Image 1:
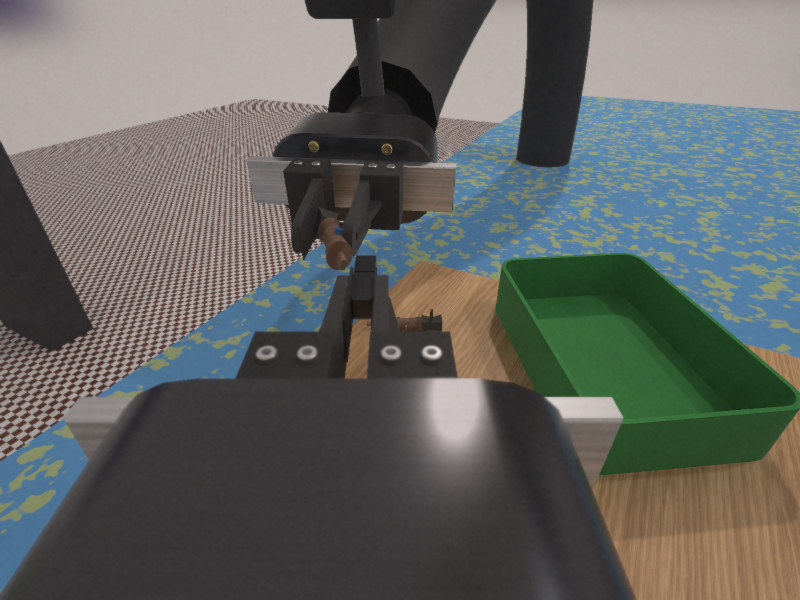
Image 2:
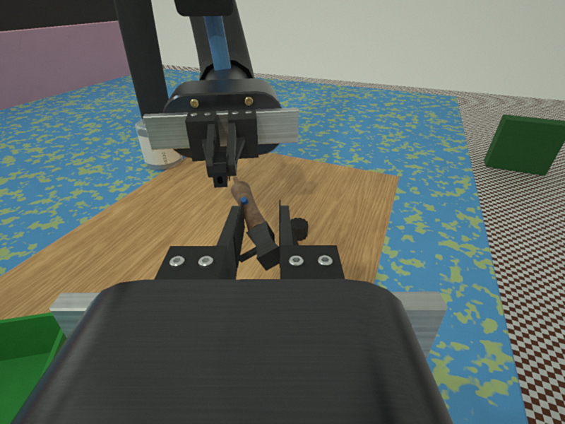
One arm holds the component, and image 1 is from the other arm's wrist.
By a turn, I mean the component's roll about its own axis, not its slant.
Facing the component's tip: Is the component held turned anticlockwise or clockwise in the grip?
clockwise
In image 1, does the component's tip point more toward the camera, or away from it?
toward
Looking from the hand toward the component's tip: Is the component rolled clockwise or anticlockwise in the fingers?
anticlockwise
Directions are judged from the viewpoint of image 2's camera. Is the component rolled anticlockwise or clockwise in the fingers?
anticlockwise
